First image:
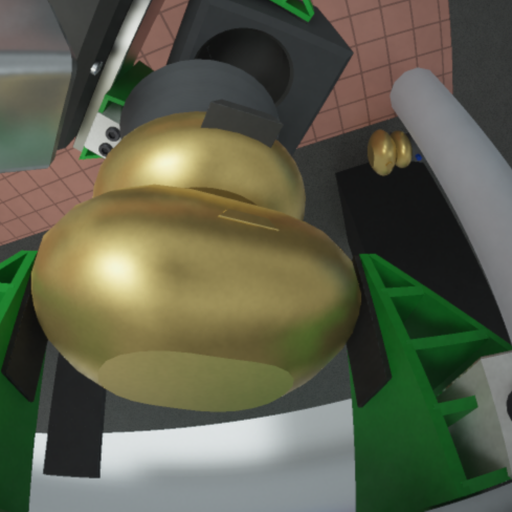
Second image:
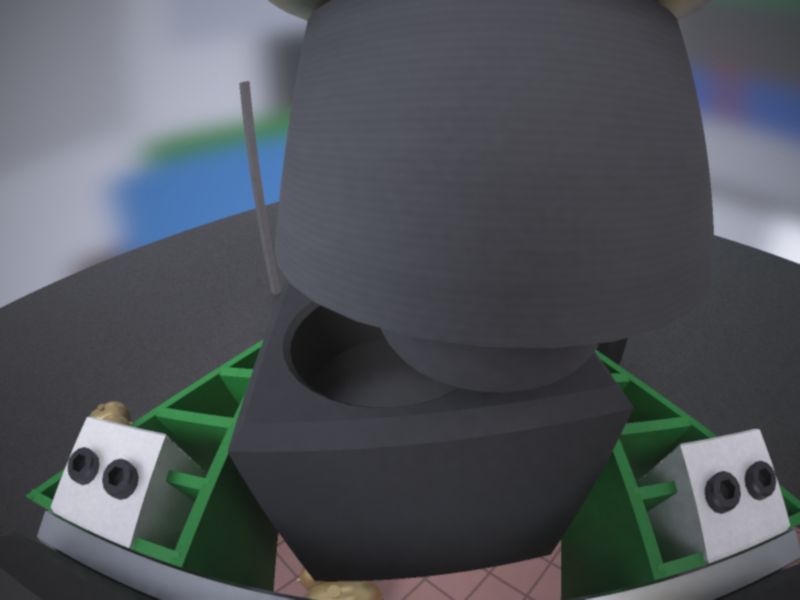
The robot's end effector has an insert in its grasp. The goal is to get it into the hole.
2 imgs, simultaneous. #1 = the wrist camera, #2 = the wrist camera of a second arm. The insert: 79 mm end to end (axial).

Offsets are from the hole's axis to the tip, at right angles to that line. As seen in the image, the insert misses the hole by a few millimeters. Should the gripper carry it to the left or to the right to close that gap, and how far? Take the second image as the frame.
To the left, 12.6 mm

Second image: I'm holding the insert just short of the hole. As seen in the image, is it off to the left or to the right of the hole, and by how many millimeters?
To the right, 12.6 mm

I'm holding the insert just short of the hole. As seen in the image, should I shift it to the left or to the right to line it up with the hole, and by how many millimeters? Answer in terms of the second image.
To the left, 12.6 mm

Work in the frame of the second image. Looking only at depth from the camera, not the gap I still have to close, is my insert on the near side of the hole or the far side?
It's on the near side.

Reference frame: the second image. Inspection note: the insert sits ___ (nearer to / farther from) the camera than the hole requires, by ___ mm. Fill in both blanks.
Nearer to, 7.5 mm

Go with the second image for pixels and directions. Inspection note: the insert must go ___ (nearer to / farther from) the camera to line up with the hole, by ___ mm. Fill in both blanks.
Farther from, 7.5 mm
